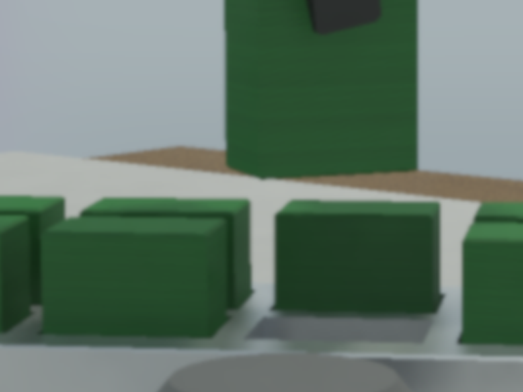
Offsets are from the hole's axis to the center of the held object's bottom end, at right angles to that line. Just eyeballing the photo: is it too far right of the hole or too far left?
It's too far left.

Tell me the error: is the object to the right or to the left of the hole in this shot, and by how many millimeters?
To the left, 4.7 millimeters
